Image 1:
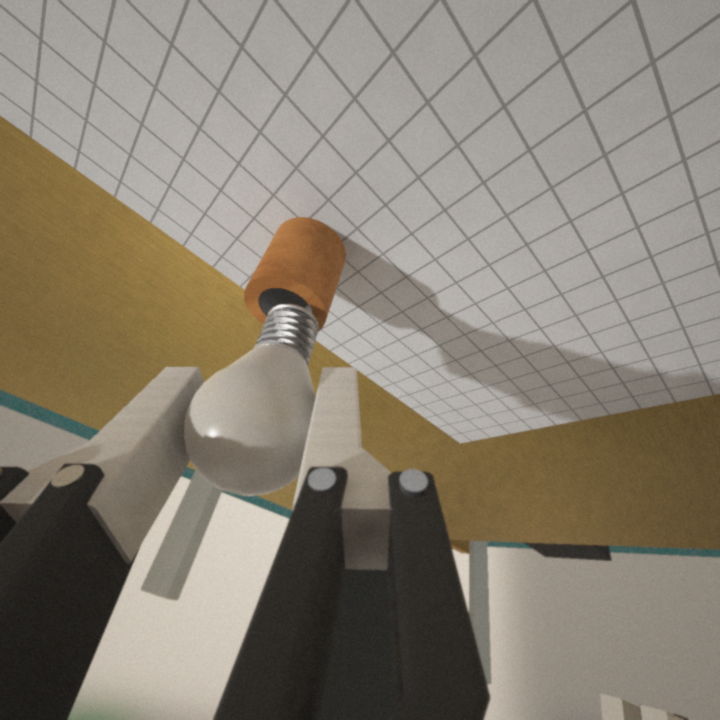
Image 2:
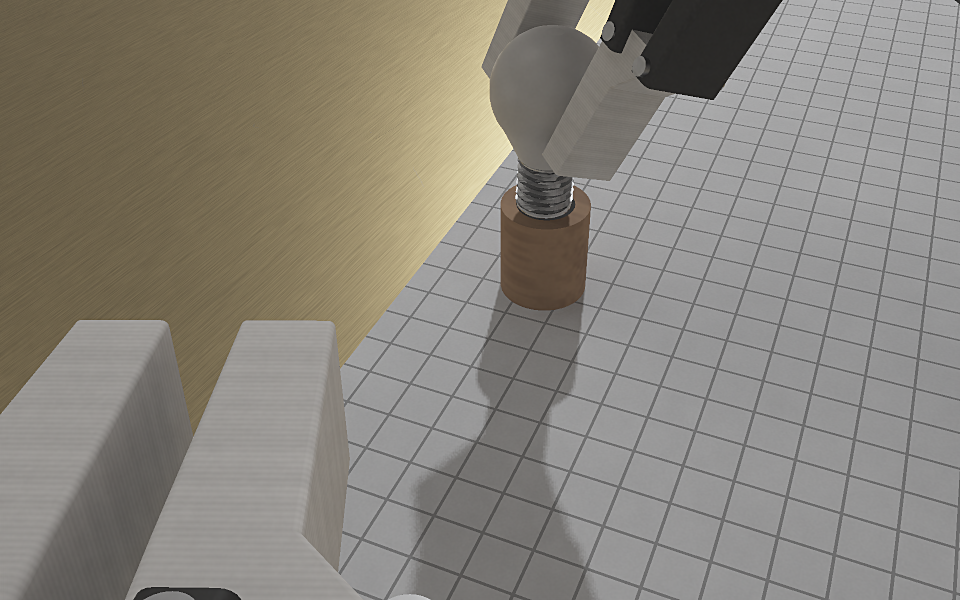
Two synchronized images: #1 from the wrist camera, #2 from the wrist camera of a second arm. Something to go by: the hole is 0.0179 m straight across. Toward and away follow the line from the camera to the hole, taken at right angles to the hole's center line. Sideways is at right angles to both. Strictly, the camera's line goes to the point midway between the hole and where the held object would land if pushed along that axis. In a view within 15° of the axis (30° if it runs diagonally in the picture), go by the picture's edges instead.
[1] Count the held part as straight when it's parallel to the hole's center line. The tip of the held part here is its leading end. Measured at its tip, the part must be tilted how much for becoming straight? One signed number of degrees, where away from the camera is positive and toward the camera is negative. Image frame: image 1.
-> -2°

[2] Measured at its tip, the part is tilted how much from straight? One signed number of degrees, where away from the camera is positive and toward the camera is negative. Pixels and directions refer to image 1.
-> +2°

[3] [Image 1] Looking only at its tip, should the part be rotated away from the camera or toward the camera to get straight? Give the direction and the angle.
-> Toward the camera, 2°

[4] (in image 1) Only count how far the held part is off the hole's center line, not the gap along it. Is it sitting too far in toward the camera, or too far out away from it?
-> Too far out away from it

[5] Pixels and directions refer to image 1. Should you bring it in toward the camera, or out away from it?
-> In toward the camera

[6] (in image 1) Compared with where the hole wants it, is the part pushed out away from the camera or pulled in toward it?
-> Pushed out

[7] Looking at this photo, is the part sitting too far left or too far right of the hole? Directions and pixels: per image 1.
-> It's sitting too far right.
